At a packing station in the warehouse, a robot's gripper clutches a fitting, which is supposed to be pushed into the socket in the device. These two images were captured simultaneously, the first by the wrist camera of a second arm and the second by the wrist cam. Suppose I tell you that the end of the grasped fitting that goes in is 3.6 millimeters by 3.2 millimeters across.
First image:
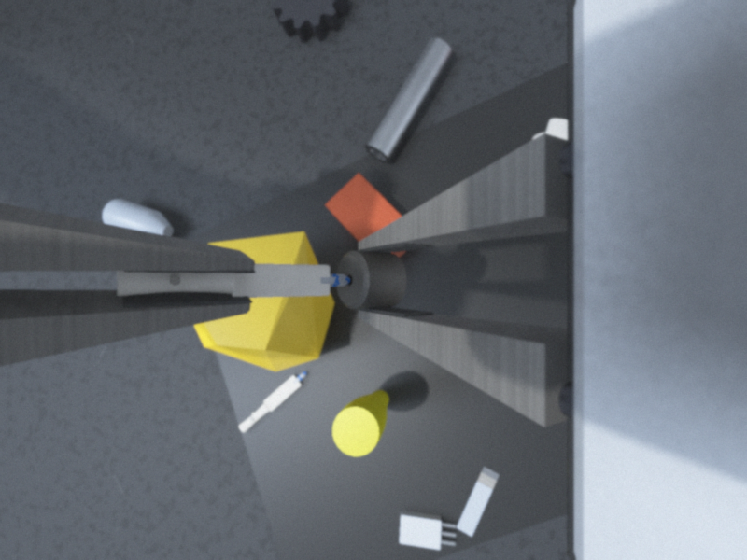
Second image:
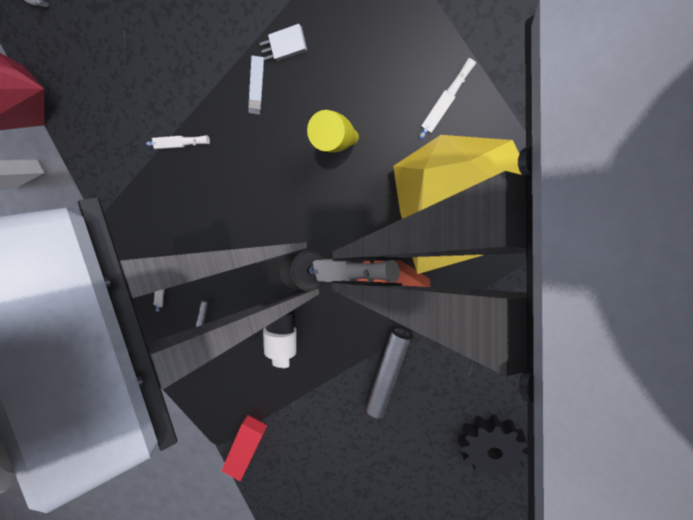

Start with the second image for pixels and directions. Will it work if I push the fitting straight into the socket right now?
Yes. It's lined up and straight, so slide it straight in.
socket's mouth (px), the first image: [349, 280]
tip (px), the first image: [349, 280]
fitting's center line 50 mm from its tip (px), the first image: [169, 280]
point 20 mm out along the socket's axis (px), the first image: [289, 280]
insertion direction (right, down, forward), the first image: [0.80, 0.00, 0.59]
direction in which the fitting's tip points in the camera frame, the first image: [0.80, 0.00, 0.59]
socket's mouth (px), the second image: [310, 270]
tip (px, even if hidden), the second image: [310, 270]
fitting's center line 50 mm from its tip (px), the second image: [373, 271]
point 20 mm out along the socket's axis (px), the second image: [331, 270]
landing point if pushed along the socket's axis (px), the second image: [310, 270]
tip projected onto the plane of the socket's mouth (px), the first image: [349, 280]
